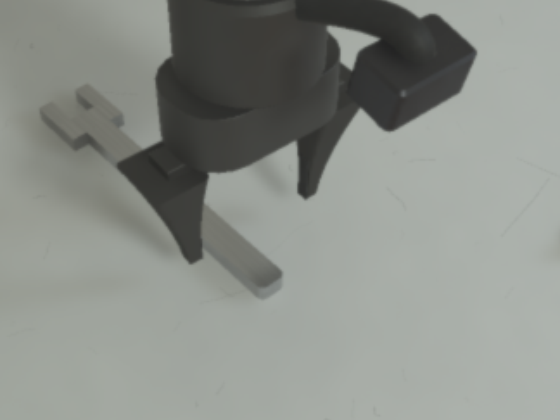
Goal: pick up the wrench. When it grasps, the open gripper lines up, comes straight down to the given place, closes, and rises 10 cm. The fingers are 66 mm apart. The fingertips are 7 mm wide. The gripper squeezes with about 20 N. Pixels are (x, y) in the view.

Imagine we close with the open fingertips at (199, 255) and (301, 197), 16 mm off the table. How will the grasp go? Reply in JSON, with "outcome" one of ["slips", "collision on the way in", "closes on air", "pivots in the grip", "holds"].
{"outcome": "closes on air"}
